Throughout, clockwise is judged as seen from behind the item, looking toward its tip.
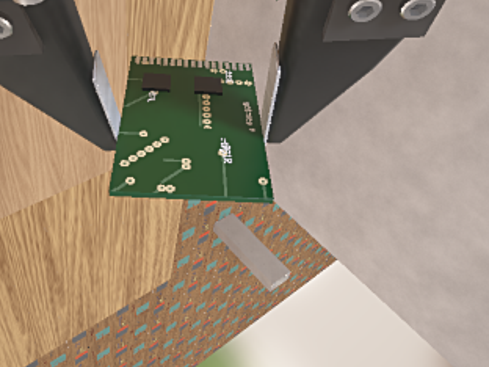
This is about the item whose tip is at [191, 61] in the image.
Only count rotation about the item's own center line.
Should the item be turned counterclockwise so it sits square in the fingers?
yes

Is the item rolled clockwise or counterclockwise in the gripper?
clockwise

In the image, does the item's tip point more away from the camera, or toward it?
away
